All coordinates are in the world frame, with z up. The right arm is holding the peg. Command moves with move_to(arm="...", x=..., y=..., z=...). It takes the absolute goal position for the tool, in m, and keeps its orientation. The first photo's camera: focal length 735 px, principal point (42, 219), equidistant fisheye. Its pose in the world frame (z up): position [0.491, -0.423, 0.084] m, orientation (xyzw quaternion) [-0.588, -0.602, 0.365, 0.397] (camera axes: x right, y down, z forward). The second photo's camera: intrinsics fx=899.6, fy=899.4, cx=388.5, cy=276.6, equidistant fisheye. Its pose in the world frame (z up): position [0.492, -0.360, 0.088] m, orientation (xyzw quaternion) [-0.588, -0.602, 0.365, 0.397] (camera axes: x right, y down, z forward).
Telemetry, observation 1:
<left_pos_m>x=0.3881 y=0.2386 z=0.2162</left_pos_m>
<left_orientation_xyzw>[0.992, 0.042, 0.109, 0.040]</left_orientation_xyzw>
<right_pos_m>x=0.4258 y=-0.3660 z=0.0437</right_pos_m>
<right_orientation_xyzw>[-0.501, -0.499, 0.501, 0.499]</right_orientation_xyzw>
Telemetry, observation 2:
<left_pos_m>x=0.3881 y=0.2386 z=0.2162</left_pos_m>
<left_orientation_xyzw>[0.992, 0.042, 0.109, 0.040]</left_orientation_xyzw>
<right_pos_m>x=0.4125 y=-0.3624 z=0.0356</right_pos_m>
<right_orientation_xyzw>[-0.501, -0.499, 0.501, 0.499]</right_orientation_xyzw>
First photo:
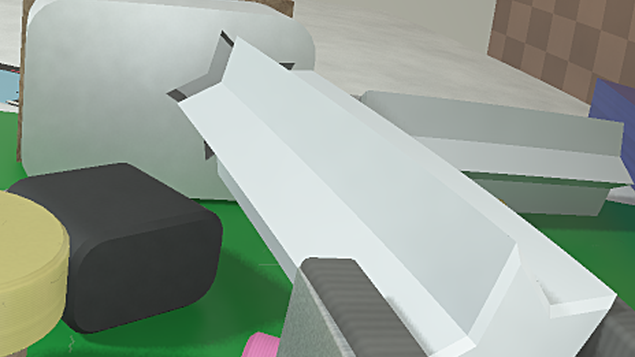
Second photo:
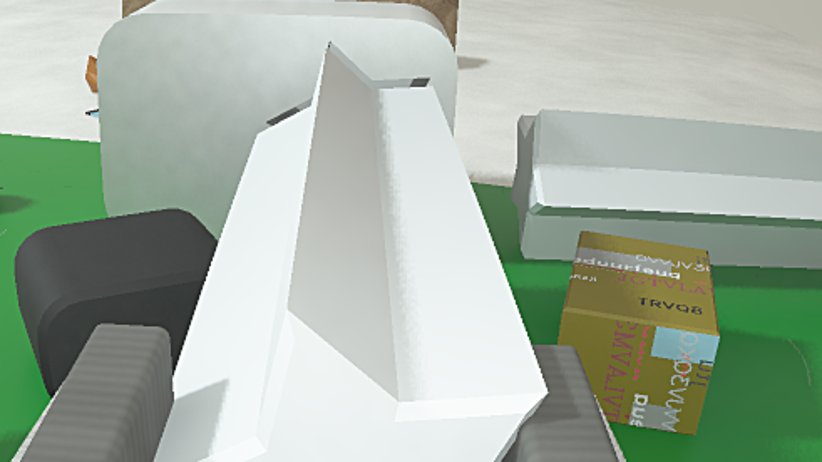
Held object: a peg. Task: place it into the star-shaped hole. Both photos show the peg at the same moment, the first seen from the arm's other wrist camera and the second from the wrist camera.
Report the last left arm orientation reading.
[0.992, 0.042, 0.109, 0.040]
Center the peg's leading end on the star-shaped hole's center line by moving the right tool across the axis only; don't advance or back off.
move_to(arm="right", x=0.4125, y=-0.3622, z=0.0341)
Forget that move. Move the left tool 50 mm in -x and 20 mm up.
move_to(arm="left", x=0.3381, y=0.2386, z=0.2362)
